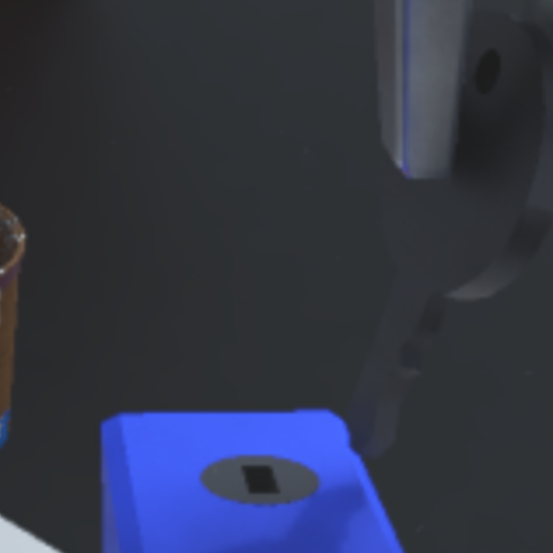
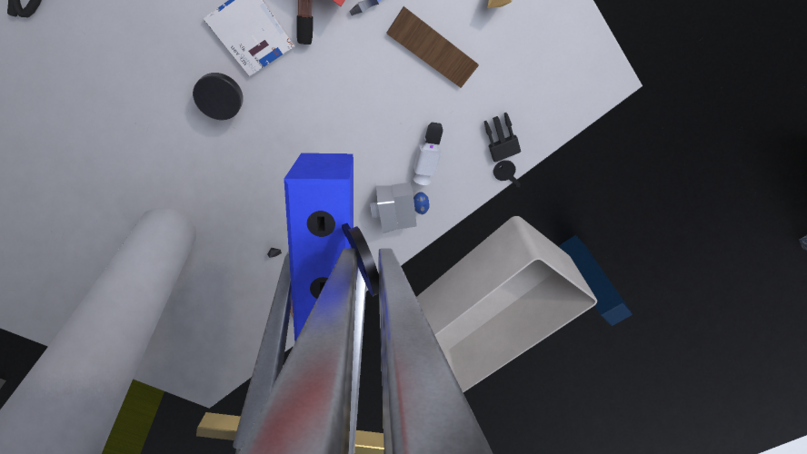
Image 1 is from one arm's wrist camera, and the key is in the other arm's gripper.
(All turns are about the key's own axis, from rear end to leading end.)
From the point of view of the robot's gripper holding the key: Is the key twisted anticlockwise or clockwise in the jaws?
Anticlockwise
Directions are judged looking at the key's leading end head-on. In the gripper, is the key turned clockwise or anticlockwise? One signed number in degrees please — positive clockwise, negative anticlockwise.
16
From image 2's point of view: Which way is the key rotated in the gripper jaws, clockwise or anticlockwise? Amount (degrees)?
Anticlockwise, 16°
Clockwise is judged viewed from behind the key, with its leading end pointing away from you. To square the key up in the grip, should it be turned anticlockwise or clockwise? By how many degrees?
Clockwise, 16°
